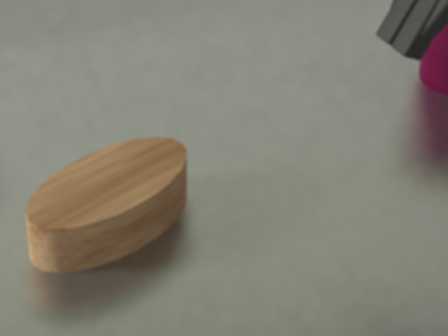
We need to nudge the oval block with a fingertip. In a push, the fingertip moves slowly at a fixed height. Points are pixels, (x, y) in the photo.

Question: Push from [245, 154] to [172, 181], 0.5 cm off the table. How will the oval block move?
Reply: It slides along with almost no turn.
